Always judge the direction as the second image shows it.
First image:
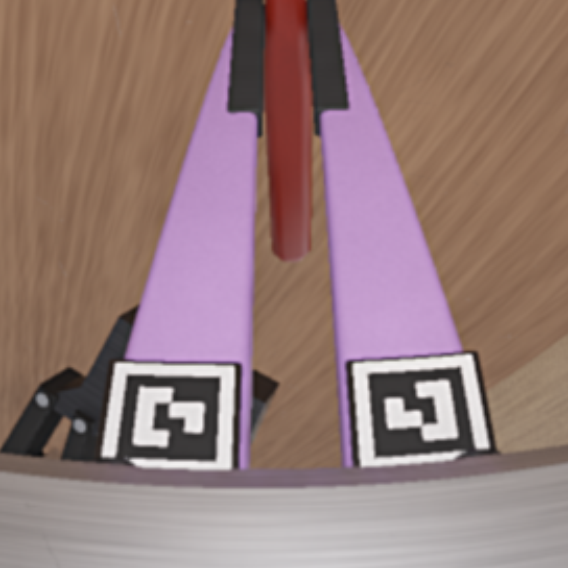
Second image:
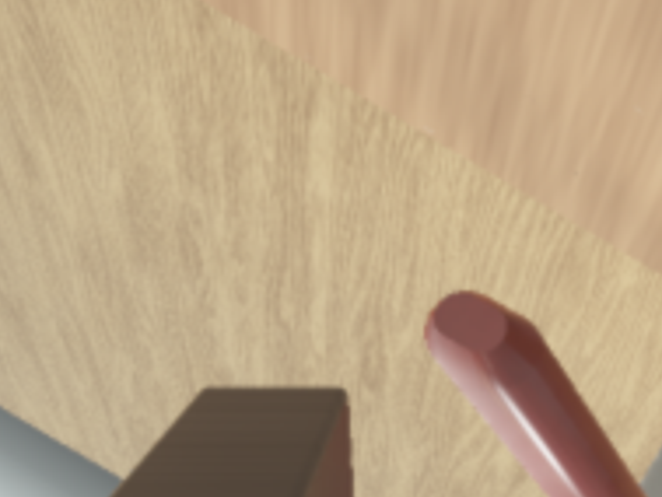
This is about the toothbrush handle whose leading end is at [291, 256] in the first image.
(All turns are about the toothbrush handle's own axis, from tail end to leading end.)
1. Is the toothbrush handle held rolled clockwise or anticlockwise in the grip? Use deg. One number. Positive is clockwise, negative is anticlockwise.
6
